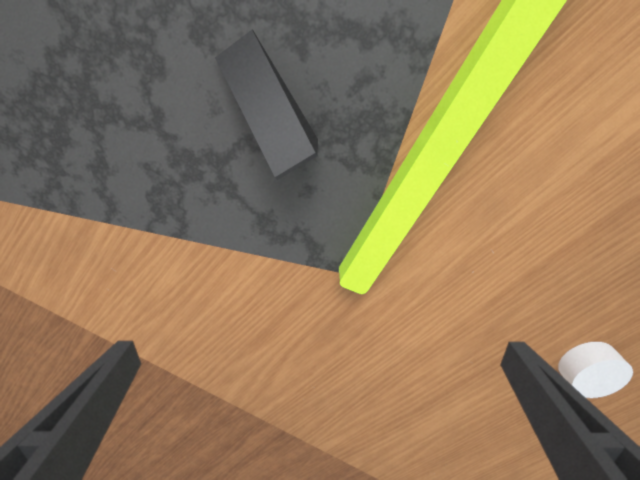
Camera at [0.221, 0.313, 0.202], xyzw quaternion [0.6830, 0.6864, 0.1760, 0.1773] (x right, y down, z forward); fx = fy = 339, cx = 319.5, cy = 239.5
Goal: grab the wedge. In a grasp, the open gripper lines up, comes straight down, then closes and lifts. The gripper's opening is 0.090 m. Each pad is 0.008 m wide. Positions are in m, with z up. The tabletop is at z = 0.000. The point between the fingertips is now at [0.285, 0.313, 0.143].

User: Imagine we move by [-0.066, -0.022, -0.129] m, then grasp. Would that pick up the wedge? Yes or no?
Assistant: No

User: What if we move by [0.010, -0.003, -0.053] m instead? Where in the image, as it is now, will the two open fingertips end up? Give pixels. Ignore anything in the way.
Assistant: [200, 266] and [427, 266]

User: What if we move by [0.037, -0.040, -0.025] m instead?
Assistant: [86, 370] and [332, 371]

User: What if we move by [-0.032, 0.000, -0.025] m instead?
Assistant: [151, 192] and [491, 193]

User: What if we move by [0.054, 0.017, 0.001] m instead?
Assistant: [231, 476] and [513, 477]

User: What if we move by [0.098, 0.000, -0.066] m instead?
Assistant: [238, 387] and [400, 387]

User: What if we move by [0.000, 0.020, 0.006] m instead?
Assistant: [211, 373] and [603, 374]

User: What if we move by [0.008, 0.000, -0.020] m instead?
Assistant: [174, 322] and [466, 323]
